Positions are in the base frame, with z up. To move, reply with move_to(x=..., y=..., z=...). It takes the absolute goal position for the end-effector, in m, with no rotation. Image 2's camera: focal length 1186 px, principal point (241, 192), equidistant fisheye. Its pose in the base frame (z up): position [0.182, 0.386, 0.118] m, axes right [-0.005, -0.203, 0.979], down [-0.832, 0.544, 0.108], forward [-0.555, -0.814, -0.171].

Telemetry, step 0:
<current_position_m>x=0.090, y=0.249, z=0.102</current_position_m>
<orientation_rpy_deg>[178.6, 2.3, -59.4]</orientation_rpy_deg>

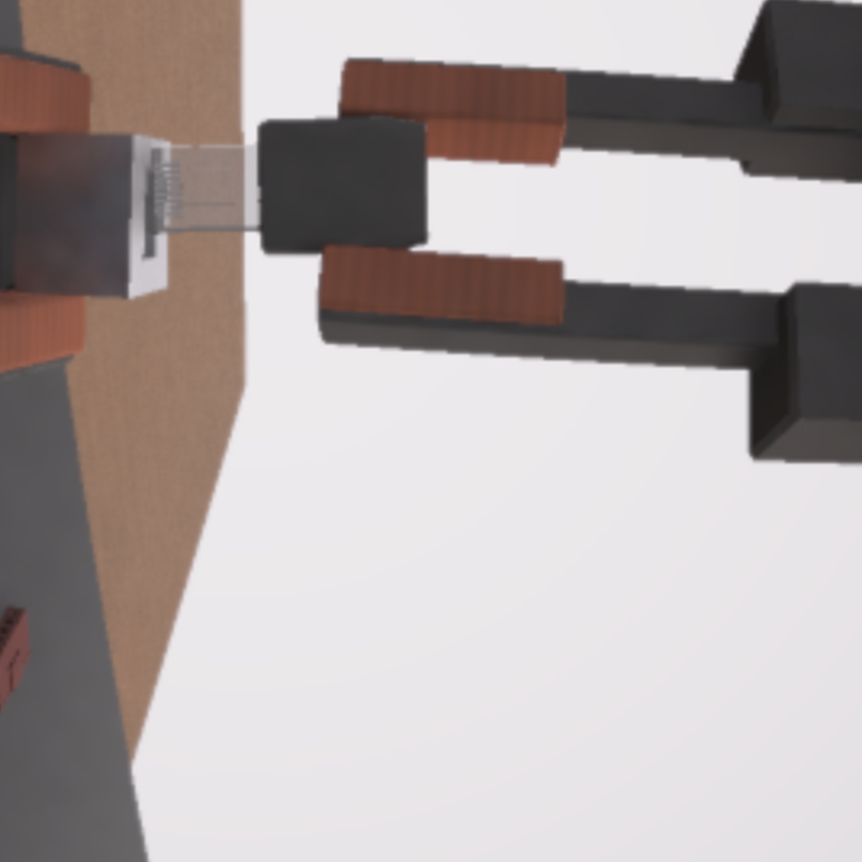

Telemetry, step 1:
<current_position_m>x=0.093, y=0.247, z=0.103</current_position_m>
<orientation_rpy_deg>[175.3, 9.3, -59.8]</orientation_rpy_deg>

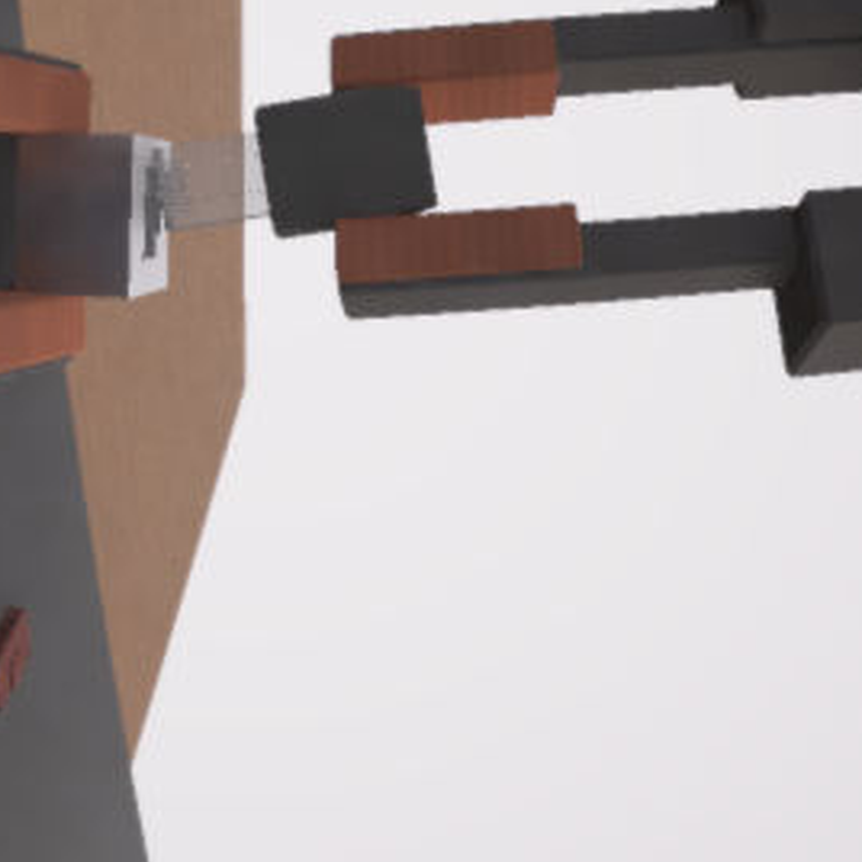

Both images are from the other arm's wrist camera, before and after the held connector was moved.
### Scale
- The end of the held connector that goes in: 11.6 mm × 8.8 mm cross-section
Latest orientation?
[175.3, 9.3, -59.8]
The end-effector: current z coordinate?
0.103
